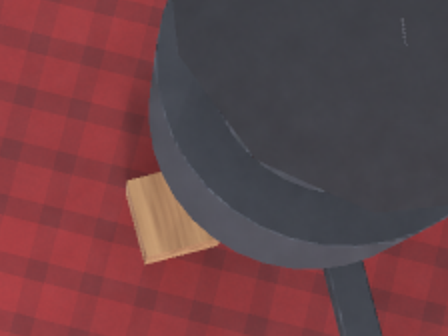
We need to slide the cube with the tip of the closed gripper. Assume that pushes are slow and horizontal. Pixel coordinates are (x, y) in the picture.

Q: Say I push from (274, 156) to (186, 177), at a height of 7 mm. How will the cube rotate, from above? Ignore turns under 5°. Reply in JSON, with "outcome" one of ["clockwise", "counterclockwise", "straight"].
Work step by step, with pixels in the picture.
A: In the picture, it goes mostly left.
The center of mass is at (173, 214).
The push's line passes above the center of mass.
Pushing left, above the center of mass, turns it counterclockwise.
Answer: {"outcome": "counterclockwise"}
